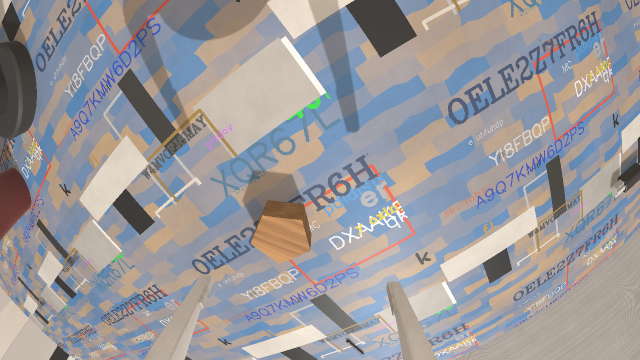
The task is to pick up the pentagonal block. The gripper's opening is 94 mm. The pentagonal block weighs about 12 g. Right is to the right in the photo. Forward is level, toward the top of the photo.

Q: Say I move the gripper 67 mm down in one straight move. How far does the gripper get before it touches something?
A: About 60 mm

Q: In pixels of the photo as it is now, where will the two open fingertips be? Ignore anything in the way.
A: [240, 214] and [369, 217]

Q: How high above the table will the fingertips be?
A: -8 mm
